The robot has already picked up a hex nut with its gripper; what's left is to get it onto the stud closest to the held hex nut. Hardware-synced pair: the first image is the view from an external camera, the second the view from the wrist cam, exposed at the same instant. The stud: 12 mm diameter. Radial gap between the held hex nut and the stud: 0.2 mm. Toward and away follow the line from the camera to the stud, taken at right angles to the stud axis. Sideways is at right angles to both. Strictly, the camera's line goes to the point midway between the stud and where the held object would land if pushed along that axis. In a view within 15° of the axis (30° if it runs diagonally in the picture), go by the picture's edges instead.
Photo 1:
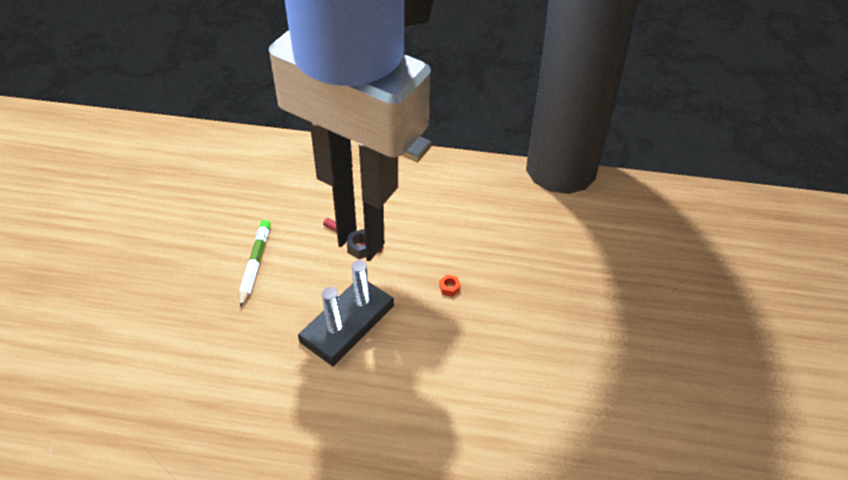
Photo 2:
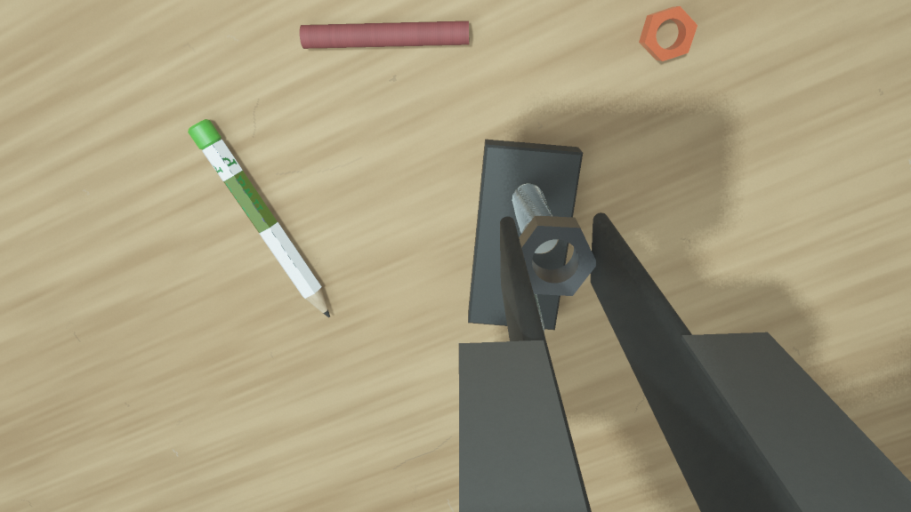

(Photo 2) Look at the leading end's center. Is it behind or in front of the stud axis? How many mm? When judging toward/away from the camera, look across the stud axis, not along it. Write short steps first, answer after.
Photo 2: leading end at [551, 249], stud at [540, 236]
Photo 1: leading end at [361, 249], stud at [359, 265]
Let g be the gap along the axis, d the offset away from photo 2's camera, and s the offset to the right in photo 2
s ≈ 1.9 mm
In photo 2 it looks 4.3 mm out along the axis: 0.35 g + 0.94 d - 0.01 s = 4.3
In photo 1 it looks 12.2 mm out along the axis: 0.63 g - 0.73 d - 0.26 s = 12.2
Solving: g = 17.8 mm, d = -2.0 mm
Final answer: In front, 2.0 mm

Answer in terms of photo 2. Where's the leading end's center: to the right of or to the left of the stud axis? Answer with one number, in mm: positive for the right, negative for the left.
1.9

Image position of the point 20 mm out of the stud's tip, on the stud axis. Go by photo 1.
[357, 248]

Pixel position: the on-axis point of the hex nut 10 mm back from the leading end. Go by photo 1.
[360, 239]

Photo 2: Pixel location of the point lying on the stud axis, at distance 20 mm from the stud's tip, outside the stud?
[548, 260]

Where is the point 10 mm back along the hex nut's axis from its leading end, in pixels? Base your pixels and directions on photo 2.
[555, 261]

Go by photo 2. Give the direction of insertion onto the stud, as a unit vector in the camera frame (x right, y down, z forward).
[0.02, -0.36, 0.93]

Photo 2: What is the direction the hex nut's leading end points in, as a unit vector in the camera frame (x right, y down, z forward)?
[0.05, -0.33, 0.94]

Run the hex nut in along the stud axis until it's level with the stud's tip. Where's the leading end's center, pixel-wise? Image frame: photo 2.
[544, 229]

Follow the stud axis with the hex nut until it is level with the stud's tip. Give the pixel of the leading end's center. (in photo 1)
[362, 264]
